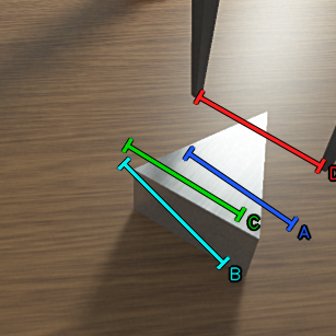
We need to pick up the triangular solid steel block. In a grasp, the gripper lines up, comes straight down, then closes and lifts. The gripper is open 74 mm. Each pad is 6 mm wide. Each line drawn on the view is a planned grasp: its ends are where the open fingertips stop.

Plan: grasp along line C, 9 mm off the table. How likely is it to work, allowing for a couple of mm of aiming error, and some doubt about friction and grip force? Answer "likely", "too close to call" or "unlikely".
unlikely
